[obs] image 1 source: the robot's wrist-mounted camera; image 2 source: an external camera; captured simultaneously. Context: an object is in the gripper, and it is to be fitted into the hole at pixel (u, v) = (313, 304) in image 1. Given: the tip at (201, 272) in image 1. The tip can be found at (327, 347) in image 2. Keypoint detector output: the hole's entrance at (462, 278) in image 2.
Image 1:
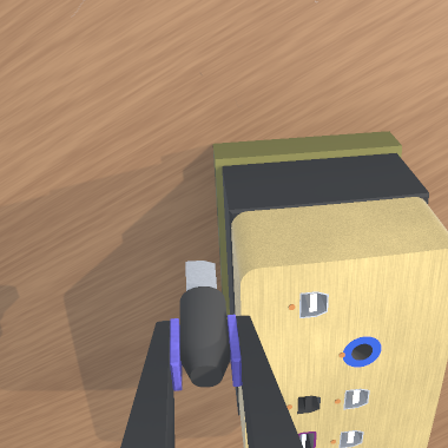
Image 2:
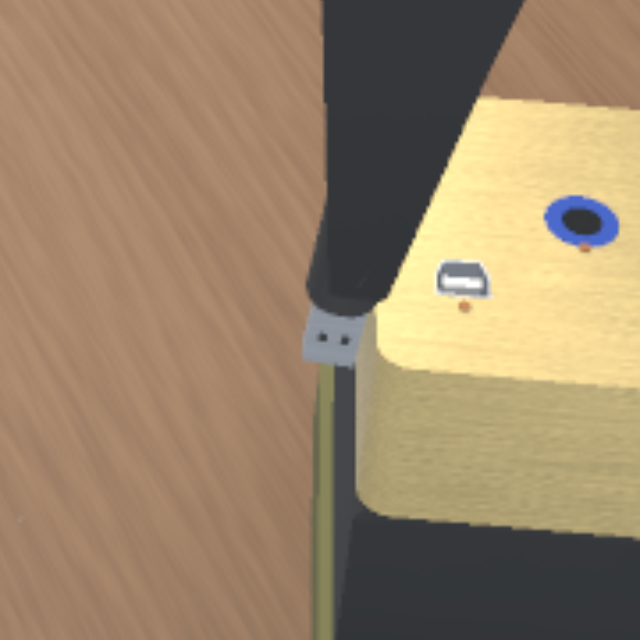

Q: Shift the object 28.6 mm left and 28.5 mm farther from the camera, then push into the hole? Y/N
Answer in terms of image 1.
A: No. That move goes the wrong way. Swing the object's tail end 5 deg closer to the camera, pivoting on its tip. Move the object 28.6 mm right and 28.5 mm farther from the camera. Then push it straight in.
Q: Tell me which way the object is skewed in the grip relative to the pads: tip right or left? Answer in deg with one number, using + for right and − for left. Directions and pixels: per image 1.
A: 0
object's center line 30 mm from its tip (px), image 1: (205, 356)
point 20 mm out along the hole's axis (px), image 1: (327, 347)
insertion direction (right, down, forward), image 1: [-0.03, -0.37, 0.93]
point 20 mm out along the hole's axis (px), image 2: (477, 189)
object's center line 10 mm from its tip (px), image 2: (339, 302)
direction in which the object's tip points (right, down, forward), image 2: [-0.14, 0.83, 0.54]
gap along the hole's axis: 14.0 mm
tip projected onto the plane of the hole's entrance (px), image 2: (319, 410)
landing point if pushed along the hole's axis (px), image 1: (199, 244)
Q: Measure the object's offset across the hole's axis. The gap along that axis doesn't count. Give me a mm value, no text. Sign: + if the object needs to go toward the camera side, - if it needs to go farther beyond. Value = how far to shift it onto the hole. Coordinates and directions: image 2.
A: -35.2
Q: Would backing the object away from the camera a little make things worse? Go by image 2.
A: No
